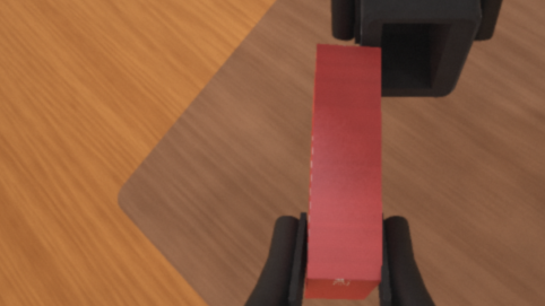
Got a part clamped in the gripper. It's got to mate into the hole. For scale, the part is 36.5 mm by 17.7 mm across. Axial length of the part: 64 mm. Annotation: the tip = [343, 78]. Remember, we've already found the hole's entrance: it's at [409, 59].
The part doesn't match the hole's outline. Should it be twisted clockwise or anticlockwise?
anticlockwise
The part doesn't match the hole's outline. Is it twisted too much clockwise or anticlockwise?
clockwise
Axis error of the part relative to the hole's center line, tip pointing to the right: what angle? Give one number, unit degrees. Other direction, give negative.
1
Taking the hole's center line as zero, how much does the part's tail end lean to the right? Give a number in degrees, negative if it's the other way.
-1
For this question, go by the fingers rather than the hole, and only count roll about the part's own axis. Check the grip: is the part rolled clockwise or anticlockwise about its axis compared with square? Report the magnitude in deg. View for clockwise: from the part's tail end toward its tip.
clockwise, 5°
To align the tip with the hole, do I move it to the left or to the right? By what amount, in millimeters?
right, 20 mm
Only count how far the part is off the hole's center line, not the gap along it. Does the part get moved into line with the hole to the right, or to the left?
right
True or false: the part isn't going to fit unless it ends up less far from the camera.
True
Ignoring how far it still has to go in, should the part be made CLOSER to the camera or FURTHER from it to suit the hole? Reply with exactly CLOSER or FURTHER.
CLOSER
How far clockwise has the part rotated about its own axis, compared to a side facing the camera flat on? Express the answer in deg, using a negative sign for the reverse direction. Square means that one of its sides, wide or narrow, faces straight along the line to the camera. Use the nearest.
4
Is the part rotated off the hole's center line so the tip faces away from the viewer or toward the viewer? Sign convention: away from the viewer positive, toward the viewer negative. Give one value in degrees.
1
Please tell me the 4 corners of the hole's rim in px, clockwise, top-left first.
[382, 23], [451, 23], [431, 88], [375, 88]
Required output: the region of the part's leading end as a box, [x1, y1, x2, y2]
[312, 43, 380, 106]
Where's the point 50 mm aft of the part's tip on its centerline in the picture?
[340, 237]
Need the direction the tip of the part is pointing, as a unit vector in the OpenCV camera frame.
[0.02, -0.94, 0.35]
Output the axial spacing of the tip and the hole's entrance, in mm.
3 mm
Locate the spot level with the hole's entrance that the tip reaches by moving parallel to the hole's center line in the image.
[343, 69]
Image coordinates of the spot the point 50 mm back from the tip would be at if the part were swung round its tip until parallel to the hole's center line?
[342, 238]
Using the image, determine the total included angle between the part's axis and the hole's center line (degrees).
1°
